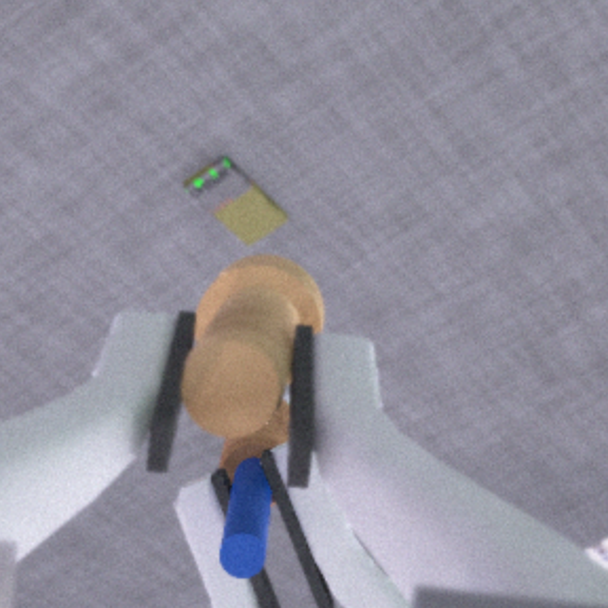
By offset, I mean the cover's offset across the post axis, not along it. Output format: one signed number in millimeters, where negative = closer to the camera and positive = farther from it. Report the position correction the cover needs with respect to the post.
34.6
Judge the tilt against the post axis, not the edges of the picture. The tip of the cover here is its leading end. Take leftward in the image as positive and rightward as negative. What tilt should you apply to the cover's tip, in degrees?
3°
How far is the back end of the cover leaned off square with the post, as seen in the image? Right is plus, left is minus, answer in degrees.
-3°
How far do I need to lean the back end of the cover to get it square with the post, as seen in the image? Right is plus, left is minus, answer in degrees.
3°
